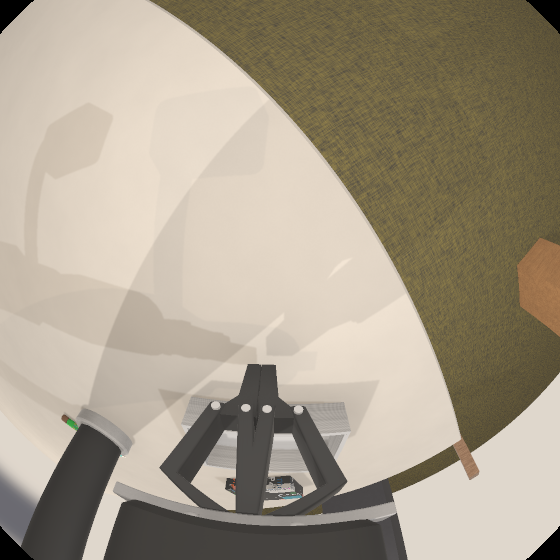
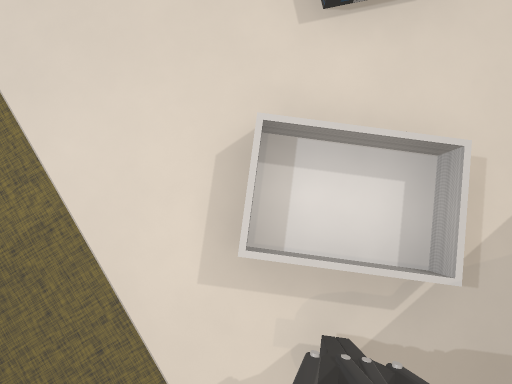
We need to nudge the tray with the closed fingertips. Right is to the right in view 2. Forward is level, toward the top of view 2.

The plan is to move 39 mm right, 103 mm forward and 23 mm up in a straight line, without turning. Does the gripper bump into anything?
Yes
